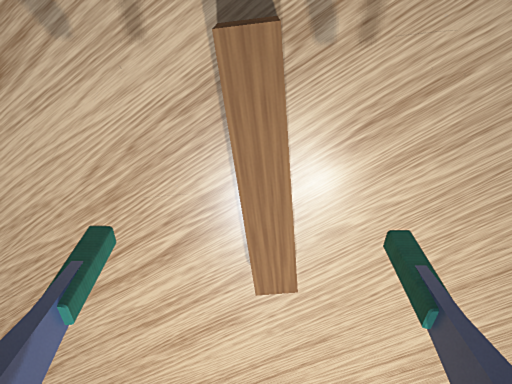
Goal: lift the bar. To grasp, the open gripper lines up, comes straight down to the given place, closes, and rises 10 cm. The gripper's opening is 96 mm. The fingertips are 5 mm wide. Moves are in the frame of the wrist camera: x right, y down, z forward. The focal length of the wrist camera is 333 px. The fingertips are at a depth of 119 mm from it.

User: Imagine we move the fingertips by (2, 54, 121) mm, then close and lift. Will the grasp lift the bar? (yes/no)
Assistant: no
